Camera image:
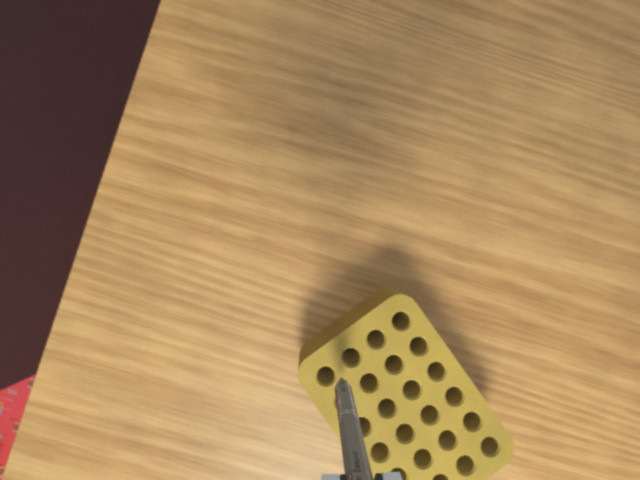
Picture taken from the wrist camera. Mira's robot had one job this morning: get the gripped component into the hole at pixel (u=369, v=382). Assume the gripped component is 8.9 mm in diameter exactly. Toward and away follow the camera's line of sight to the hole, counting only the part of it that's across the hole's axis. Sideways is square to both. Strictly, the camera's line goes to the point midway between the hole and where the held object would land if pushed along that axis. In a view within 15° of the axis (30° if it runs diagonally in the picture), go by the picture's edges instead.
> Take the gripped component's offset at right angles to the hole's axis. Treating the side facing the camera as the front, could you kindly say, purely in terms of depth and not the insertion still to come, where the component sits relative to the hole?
In front of it
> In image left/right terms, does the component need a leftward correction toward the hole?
No
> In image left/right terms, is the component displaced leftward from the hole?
Yes
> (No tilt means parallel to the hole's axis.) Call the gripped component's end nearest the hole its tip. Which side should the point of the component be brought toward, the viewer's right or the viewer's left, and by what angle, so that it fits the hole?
The viewer's left, 2°
